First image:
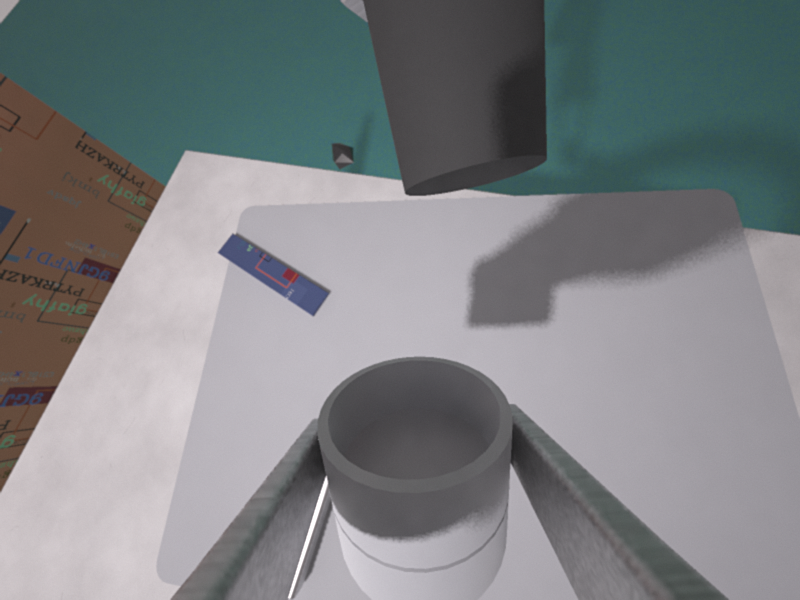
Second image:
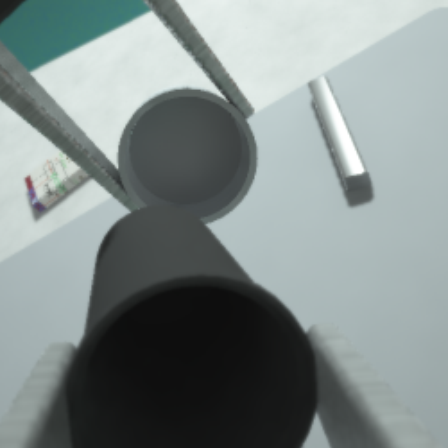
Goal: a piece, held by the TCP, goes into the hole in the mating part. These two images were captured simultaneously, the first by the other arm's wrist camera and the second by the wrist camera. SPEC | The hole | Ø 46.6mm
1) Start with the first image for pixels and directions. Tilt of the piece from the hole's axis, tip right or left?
Right
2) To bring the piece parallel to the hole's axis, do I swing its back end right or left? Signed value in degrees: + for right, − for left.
+7
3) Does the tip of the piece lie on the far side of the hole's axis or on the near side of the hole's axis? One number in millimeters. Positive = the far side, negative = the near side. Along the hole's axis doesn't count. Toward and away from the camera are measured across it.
+9
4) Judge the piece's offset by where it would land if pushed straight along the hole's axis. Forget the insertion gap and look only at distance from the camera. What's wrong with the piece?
Too far from the camera.
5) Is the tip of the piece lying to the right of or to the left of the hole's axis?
Right
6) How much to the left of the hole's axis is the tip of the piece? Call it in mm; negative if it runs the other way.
-17
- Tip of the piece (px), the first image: (470, 179)
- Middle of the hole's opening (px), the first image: (412, 402)
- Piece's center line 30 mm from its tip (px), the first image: (453, 34)
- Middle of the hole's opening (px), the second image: (187, 159)
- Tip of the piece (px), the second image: (158, 266)
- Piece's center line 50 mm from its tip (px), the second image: (193, 392)
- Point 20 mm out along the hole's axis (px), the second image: (189, 170)
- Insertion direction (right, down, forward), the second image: [0.02, -0.12, 0.99]
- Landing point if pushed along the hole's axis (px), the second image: (161, 203)
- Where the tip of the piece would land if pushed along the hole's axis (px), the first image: (471, 383)
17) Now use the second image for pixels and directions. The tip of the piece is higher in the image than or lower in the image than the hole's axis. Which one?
Lower
